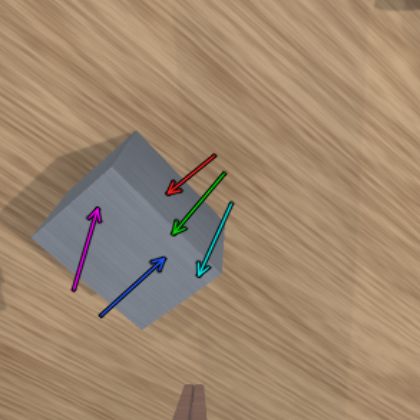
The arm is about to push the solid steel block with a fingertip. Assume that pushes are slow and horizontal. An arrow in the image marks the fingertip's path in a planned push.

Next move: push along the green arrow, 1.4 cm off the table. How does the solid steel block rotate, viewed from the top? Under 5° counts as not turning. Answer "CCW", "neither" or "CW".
CW
